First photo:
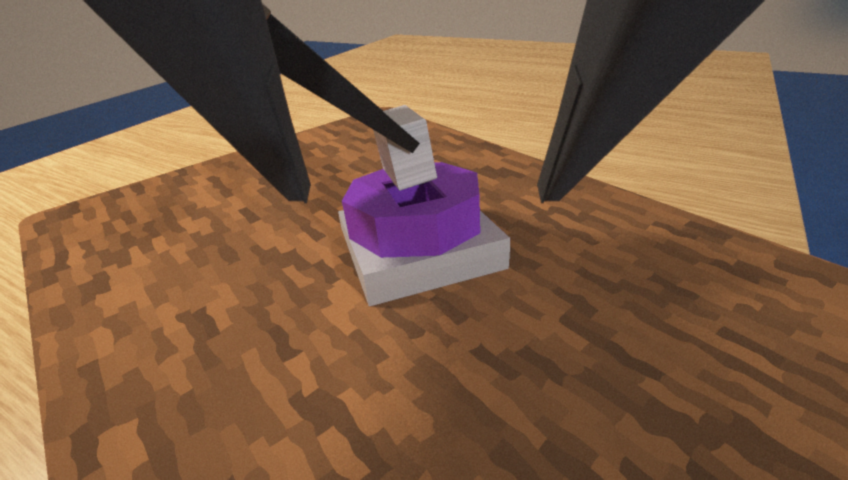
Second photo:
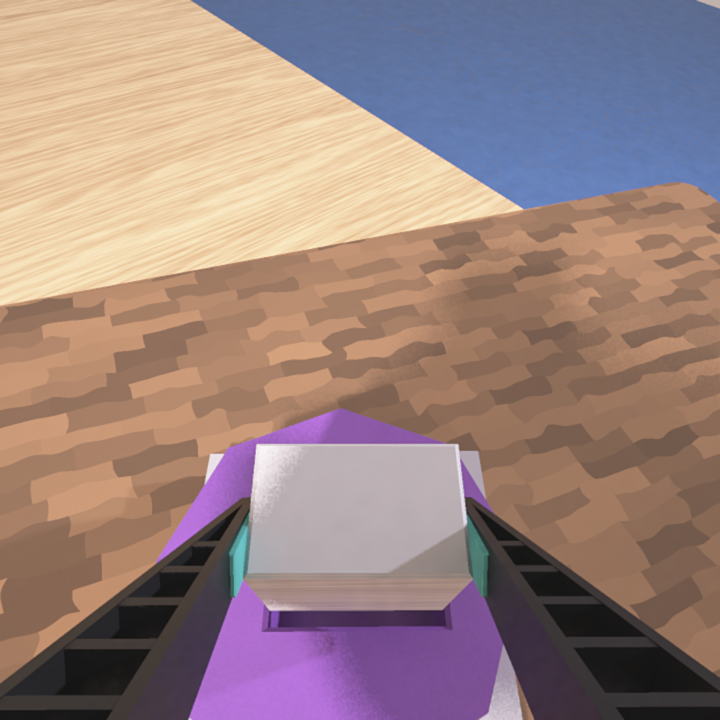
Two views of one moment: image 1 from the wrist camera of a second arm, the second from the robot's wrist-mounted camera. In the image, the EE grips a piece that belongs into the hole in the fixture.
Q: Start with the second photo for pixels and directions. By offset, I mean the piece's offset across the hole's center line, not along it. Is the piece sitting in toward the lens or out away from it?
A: in

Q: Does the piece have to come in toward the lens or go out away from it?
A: out

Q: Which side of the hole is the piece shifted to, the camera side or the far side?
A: The camera side, 1.3 mm.

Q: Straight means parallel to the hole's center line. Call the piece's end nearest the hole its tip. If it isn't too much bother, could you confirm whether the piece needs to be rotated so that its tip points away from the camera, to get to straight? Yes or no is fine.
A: No
